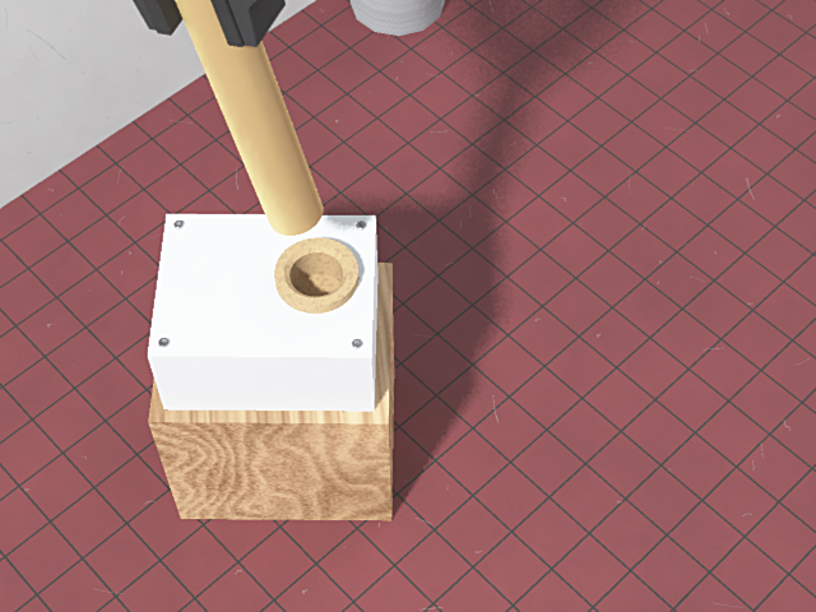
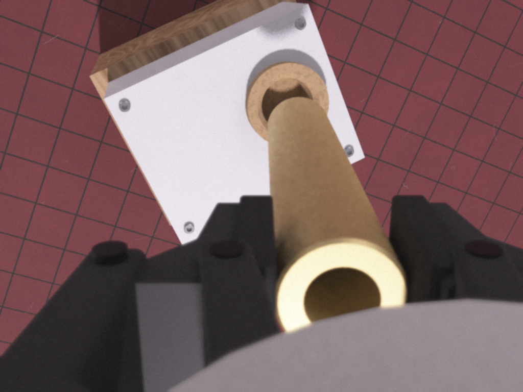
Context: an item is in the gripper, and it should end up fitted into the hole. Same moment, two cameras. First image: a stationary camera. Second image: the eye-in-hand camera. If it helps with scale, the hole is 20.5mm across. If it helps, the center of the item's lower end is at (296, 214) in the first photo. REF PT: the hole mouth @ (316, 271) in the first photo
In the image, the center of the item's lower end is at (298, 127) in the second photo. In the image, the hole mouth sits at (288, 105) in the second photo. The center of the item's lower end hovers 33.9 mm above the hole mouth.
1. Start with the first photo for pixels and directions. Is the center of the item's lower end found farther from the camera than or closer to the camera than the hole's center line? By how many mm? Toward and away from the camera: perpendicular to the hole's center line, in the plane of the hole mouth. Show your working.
The first photo: tip at (296, 214), hole at (316, 271)
The second photo: tip at (298, 127), hole at (288, 105)
Let g be the gap along the axis, d the offset away from the first photo's camera, and s the offset to the right in the first photo
s ≈ -5.0 mm
In the first photo it looks 21.1 mm out along the axis: 0.57 g + 0.82 d + 0.01 s = 21.1
In the second photo it looks 6.7 mm out along the axis: 0.3 g - 0.89 d + 0.35 s = 6.7
Solving: g = 34.2 mm, d = 2.0 mm
Answer: 2.0 mm farther
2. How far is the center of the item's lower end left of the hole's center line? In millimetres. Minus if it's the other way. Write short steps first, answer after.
Tip at (296, 214), hole at (316, 271)
Gap along the axis ≈ 33.9 mm
Pushed straight in, it lands at (302, 268)
Its miss has a component of 13.3 px left
Scale that way ≈ 2.63 px/mm
Offset = 13.3 / 2.63 = 5.1 mm
Answer: 5.1
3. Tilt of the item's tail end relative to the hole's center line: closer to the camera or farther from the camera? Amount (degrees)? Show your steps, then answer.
Tip at (296, 214)
50 mm back along its center line: (257, 116)
If it were straight, that would be at (285, 122)
The difference has a component of 10.9 px farther from the camera
At about 2.29 px/mm, that's 10.9 / 2.29 = 4.8 mm
Its tail end leans asin(4.8 / 50) = 6° that way, so its tip points closer to the camera
Answer: 6° farther
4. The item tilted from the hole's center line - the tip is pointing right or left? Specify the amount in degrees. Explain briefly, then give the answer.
Tip at (296, 214)
50 mm back along its center line: (257, 116)
If it were straight, that would be at (285, 122)
The difference has a component of 27.0 px left
At about 3.03 px/mm, that's 27.0 / 3.03 = 8.9 mm
Its tail end leans asin(8.9 / 50) = 10° that way, so its tip points right
Answer: 10° right
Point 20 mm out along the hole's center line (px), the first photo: (312, 240)
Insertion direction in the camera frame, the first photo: [0.01, 0.55, 0.83]
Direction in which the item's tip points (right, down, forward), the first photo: [0.20, 0.60, 0.77]
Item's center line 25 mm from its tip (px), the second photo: (303, 148)
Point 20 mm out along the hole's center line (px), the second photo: (302, 116)
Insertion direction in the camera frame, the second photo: [-0.20, -0.32, 0.92]
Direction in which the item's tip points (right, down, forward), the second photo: [0.00, -0.34, 0.94]
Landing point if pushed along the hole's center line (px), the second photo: (275, 108)
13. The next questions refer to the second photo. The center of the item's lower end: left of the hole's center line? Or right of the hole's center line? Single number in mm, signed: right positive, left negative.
-5.4
